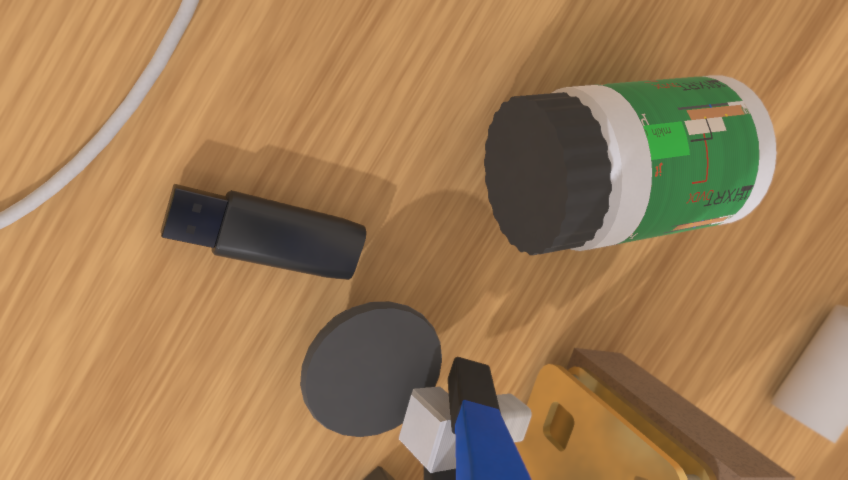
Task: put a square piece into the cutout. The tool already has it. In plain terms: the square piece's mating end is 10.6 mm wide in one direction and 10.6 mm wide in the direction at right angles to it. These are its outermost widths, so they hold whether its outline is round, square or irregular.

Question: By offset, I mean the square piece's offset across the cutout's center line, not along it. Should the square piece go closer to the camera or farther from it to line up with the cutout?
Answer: Farther
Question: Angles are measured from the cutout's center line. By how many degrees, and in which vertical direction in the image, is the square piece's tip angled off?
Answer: 7.4° up
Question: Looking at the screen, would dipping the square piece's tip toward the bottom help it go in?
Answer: Yes
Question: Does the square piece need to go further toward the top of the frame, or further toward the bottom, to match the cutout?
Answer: Further toward the bottom
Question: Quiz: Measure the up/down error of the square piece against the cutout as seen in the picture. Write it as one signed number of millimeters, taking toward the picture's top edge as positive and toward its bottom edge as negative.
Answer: +2.0 mm
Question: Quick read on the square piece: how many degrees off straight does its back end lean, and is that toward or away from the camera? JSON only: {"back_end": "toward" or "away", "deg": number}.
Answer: {"back_end": "toward", "deg": 9.1}
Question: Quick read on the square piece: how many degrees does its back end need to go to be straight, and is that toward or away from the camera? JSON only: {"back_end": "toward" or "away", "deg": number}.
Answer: {"back_end": "away", "deg": 9.1}
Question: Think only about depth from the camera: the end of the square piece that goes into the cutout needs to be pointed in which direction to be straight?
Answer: Toward the camera
